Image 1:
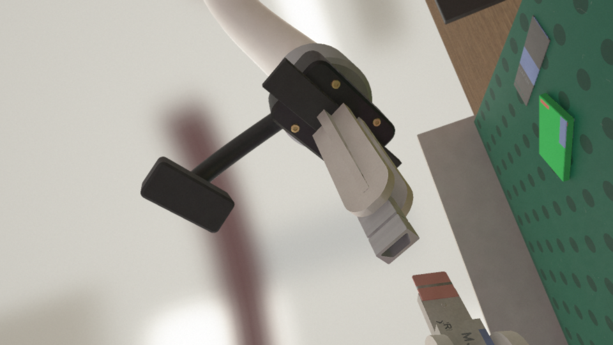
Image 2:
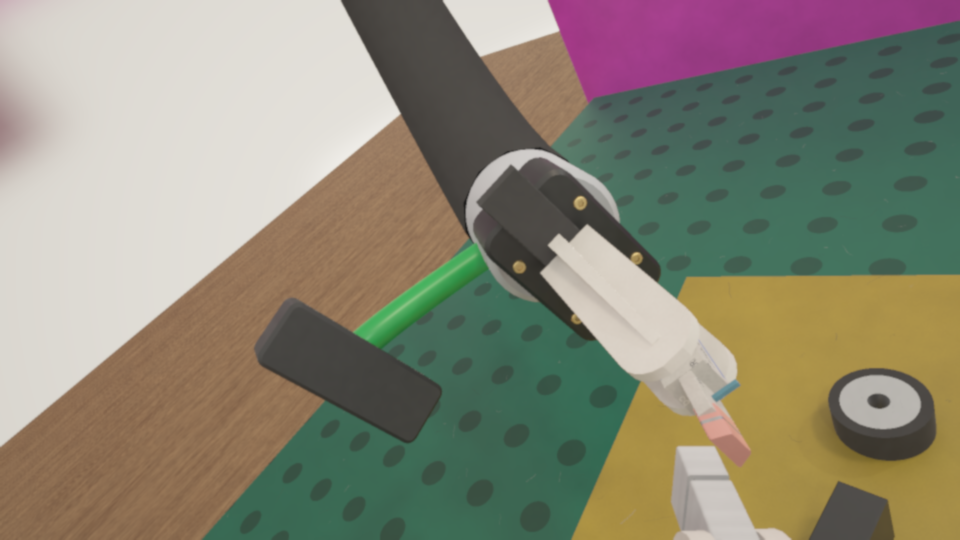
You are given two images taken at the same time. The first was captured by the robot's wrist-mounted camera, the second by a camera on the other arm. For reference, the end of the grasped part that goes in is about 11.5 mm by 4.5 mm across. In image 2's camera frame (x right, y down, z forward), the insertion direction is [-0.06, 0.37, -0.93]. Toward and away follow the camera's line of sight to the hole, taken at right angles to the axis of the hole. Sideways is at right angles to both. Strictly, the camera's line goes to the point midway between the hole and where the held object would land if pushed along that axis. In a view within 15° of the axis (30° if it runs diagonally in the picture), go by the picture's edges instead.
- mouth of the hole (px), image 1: [397, 247]
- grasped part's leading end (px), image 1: [428, 277]
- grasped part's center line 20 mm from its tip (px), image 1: [454, 331]
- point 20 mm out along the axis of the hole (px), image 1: [424, 294]
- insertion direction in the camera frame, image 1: [-0.18, -0.52, 0.84]
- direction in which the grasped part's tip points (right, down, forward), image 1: [-0.09, -0.52, 0.85]
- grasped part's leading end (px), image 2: [733, 448]
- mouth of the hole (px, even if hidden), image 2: [692, 475]
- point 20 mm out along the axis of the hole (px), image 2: [668, 415]
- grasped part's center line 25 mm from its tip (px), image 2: [692, 378]
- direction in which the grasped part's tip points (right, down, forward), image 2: [0.01, 0.43, -0.90]
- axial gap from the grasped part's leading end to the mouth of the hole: 8 mm
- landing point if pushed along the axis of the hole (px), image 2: [748, 477]
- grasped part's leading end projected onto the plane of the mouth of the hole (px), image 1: [416, 259]
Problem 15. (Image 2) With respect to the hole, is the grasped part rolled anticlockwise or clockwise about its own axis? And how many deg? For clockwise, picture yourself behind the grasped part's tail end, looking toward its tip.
clockwise, 42°
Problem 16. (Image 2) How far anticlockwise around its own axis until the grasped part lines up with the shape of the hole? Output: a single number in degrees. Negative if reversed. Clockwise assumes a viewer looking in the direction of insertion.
42
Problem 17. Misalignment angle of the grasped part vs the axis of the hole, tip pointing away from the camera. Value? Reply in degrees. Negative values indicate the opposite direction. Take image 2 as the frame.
5
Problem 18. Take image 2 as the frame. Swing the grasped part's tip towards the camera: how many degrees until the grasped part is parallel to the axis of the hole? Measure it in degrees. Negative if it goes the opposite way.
5
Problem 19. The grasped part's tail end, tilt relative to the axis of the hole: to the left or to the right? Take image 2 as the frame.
left
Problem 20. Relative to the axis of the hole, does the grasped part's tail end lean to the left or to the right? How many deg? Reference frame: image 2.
left, 2°
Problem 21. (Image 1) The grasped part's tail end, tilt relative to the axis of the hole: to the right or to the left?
left
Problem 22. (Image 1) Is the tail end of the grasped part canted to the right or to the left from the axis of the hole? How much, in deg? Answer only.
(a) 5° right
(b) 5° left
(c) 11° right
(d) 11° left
b
